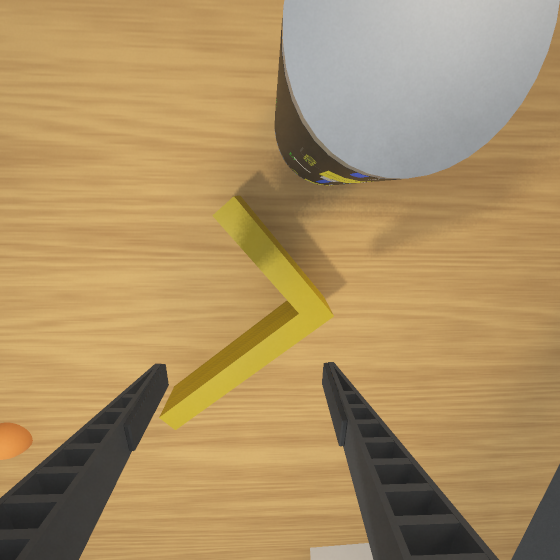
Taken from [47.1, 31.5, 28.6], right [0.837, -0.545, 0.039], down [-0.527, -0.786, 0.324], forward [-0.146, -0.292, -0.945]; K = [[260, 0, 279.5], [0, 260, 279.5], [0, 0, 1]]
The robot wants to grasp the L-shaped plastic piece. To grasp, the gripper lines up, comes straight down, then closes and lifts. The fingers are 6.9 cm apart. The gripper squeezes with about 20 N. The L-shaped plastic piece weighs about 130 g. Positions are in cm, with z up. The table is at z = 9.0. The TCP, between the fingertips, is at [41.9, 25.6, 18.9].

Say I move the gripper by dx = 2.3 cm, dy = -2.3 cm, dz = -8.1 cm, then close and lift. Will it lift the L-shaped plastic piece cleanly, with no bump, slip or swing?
Yes

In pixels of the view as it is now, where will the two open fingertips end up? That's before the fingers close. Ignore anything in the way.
[251, 309] and [342, 309]
